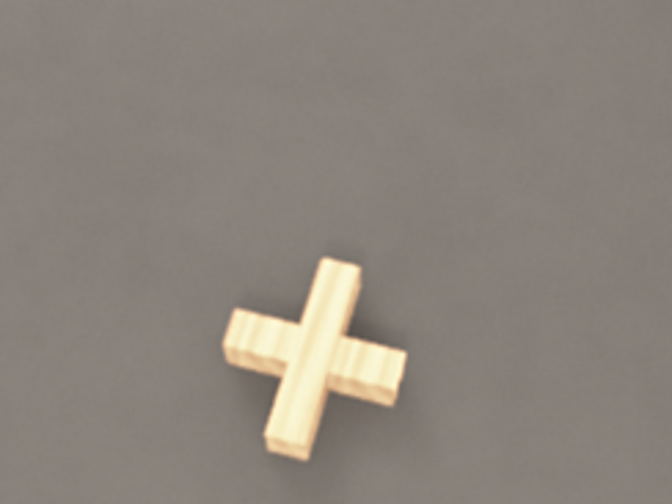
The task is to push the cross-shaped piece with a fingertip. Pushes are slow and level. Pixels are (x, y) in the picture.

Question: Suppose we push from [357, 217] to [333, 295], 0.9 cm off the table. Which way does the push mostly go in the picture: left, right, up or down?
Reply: down

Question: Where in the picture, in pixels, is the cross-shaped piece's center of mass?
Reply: [314, 358]

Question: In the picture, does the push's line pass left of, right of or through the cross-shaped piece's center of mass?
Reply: Through it

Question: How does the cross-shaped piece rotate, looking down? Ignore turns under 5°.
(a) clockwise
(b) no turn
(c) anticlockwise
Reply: b
